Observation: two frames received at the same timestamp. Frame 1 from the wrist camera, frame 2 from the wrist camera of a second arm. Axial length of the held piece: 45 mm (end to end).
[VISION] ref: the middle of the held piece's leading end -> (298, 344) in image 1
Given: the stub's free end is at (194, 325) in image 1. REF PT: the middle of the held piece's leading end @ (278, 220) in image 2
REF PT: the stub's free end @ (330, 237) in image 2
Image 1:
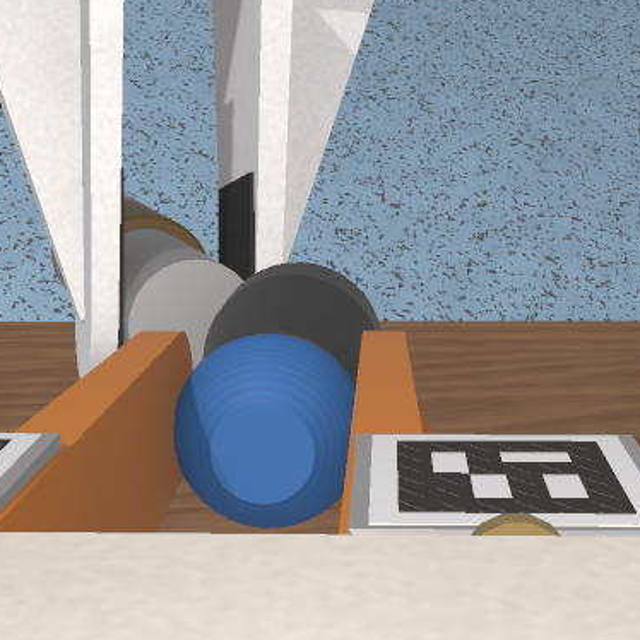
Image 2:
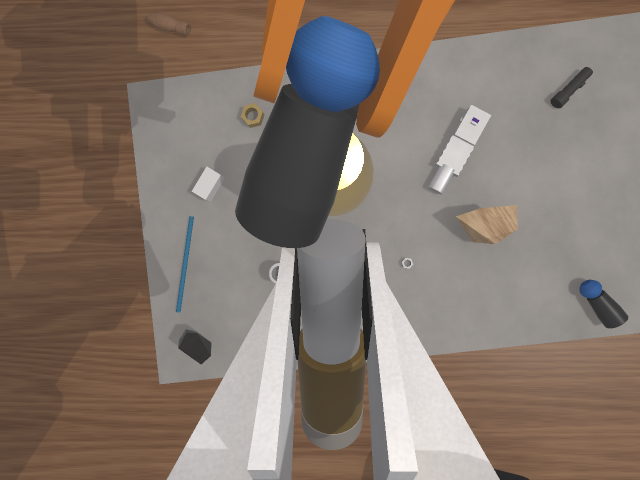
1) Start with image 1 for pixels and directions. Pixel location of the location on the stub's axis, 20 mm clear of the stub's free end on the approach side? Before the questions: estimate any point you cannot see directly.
(231, 357)
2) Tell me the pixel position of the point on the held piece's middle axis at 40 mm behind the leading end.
(267, 438)
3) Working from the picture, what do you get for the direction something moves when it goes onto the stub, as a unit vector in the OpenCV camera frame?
[-0.31, -0.11, 0.94]
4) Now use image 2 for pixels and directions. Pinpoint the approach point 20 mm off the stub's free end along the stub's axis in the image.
(330, 162)
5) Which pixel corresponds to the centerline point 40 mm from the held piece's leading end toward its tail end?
(337, 52)
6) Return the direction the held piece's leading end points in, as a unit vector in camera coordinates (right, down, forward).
[-0.33, 0.78, 0.53]
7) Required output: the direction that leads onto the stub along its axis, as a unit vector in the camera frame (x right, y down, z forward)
[0.02, 0.81, 0.59]
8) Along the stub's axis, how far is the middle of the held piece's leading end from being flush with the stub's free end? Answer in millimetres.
3.8 mm
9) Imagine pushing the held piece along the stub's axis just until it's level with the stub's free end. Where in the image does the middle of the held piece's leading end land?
(279, 233)
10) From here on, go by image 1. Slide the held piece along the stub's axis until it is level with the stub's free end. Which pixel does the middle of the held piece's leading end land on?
(290, 339)
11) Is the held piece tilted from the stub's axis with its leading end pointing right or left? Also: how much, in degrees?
Right, 21 degrees
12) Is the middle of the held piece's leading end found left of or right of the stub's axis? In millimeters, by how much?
Right, 12.5 mm
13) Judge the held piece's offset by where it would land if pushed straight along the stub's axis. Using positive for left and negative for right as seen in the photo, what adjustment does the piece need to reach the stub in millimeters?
+12.5 mm
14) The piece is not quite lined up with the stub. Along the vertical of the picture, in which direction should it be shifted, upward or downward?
Upward
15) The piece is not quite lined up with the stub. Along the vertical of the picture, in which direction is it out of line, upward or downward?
Downward
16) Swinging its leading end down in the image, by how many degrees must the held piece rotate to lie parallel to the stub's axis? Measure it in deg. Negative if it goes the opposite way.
1
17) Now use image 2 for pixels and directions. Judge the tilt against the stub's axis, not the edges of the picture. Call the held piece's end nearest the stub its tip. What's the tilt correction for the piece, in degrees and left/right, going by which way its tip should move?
21° right
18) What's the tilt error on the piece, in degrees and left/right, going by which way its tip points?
21° left
